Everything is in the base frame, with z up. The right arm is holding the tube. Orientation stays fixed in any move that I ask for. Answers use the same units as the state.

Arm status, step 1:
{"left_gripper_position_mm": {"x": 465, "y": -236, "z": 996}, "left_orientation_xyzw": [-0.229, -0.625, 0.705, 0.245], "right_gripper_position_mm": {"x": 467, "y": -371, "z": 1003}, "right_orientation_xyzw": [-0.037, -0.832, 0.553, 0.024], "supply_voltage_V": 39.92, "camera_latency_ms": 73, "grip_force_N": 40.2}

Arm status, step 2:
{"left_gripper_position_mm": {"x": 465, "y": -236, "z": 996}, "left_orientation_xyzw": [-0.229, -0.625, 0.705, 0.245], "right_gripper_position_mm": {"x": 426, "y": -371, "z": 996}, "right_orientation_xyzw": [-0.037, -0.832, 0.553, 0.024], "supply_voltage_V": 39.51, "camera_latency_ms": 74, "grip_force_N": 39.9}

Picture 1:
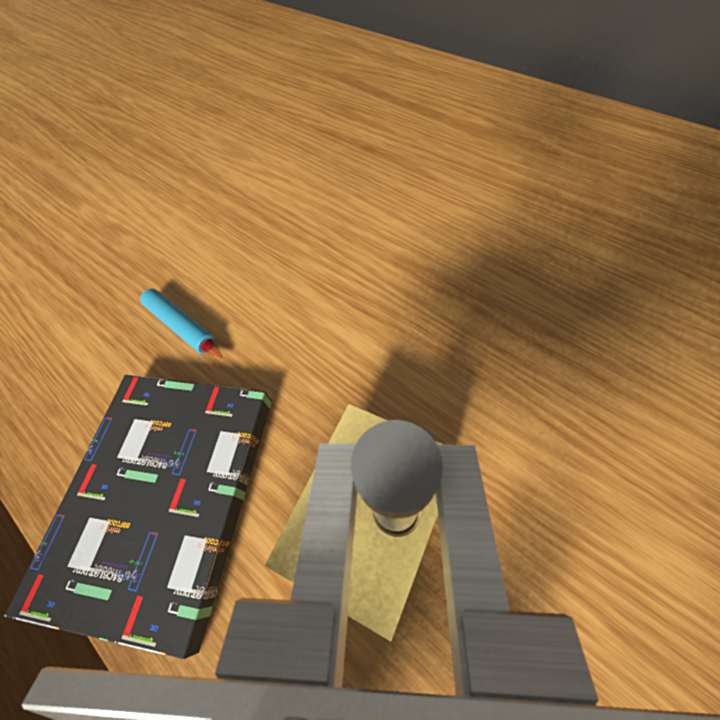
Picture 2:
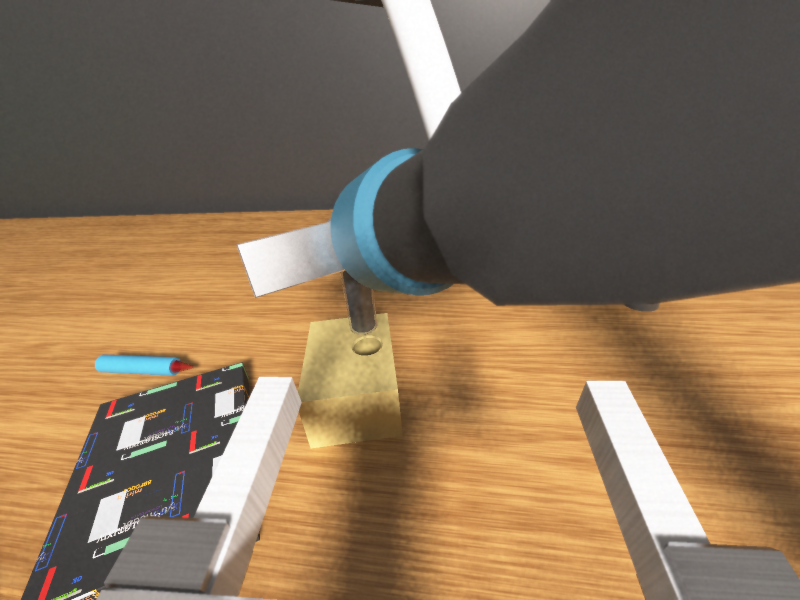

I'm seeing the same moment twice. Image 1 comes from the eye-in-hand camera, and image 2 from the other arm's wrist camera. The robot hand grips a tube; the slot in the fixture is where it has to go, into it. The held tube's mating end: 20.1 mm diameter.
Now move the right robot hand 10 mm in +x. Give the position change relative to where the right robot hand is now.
{"x": 10, "y": 0, "z": 0}
